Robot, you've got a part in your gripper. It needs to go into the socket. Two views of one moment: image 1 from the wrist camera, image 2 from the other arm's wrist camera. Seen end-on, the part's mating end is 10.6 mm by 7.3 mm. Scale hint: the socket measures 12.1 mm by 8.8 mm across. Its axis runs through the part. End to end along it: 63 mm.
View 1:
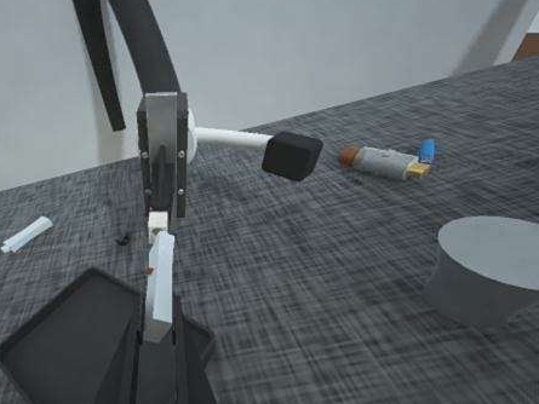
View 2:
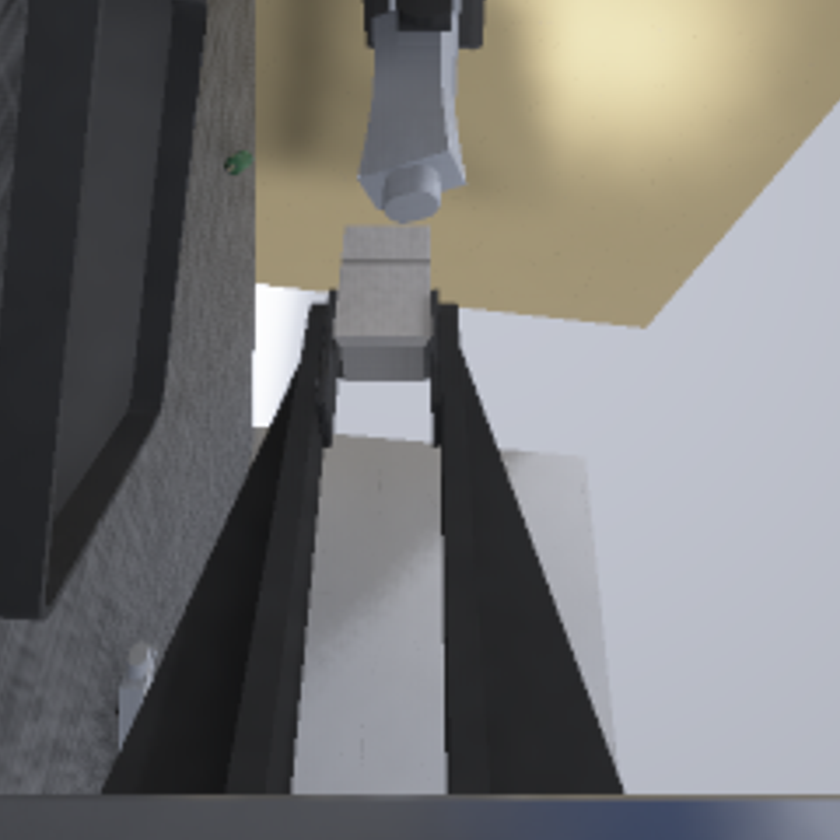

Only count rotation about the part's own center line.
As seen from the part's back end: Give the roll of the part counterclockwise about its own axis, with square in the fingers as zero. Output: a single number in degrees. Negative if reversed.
-22.4
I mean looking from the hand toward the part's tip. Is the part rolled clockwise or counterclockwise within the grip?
clockwise
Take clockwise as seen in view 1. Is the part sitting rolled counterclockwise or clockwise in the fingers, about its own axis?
clockwise
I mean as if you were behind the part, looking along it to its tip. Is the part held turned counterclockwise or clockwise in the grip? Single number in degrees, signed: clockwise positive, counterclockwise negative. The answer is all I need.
22.4
